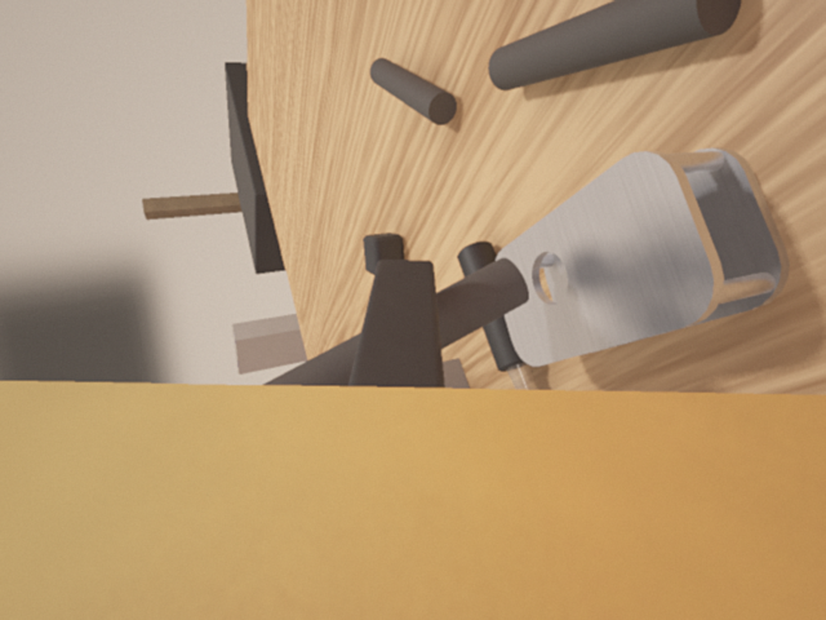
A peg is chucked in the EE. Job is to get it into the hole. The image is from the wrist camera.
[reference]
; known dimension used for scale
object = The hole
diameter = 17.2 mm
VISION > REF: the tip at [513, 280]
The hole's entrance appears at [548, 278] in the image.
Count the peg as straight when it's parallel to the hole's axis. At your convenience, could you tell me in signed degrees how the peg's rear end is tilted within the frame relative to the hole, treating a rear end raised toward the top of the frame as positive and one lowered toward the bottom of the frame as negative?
-18°
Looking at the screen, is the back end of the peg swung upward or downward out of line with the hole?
downward
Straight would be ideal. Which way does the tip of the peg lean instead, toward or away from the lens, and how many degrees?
Toward the lens, 12°
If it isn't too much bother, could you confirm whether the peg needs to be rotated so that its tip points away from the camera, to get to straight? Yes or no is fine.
Yes
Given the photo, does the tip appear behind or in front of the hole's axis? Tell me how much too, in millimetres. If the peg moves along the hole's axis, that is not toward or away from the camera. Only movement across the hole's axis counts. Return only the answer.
in front, 0.9 mm
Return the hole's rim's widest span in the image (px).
54 px
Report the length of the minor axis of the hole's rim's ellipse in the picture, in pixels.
35 px
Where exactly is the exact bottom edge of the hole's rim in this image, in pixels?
[553, 305]
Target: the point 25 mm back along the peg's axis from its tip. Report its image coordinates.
[443, 318]
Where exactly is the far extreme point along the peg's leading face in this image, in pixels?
[503, 280]
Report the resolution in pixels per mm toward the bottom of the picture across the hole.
3.1
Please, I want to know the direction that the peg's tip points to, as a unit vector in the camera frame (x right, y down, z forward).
[0.87, -0.46, 0.17]
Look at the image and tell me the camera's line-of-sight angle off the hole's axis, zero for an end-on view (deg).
51°
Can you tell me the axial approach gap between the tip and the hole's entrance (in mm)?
13.9 mm
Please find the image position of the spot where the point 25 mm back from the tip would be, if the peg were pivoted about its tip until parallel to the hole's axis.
[441, 292]
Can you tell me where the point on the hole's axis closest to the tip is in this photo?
[512, 284]
